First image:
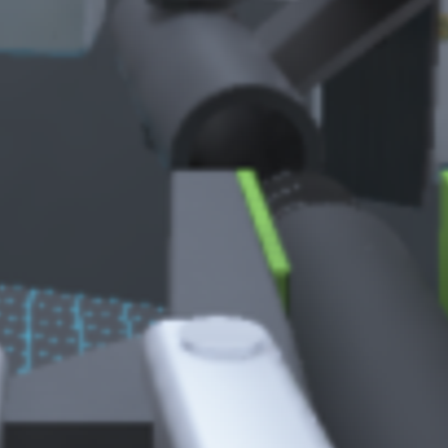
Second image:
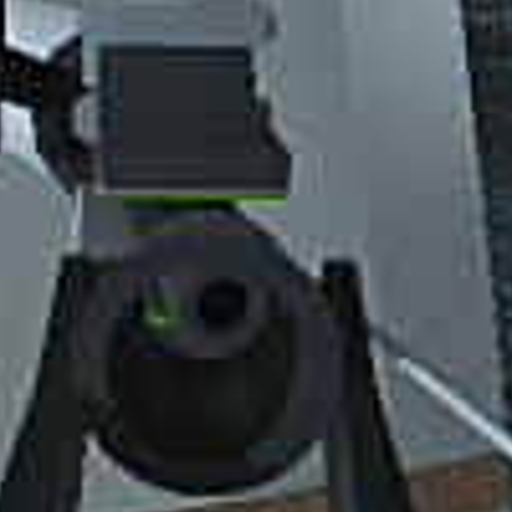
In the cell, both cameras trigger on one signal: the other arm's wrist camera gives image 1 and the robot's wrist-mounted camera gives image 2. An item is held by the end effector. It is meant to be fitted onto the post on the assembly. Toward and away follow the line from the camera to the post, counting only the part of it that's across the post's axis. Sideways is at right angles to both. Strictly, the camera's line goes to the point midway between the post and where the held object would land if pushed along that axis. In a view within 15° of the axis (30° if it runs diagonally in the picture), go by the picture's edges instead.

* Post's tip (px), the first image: [296, 219]
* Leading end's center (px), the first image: [247, 159]
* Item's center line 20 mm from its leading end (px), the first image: [211, 100]
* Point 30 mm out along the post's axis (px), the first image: [262, 142]
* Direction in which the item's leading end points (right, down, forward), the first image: [0.11, 0.22, -0.97]
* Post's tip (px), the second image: [224, 305]
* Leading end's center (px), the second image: [208, 295]
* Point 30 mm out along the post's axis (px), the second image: [259, 379]
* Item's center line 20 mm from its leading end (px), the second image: [207, 317]
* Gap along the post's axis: 12.0 mm
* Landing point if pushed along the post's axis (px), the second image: [198, 272]
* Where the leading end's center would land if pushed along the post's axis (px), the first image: [260, 191]
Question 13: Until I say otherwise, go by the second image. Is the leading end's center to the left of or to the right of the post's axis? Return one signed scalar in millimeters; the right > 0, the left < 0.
-2.6
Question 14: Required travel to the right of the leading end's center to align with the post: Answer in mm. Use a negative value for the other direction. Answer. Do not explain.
2.6
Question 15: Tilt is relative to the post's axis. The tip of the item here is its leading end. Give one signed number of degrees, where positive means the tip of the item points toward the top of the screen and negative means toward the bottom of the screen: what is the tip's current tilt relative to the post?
-6
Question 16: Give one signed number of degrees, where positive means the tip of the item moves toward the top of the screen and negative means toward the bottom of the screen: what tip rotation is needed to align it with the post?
6
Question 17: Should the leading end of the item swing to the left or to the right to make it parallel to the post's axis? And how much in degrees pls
5 degrees left
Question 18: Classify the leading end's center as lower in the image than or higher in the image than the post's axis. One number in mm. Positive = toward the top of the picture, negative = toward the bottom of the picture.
3.6
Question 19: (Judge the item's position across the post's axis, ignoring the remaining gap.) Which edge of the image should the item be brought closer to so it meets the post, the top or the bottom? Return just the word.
bottom
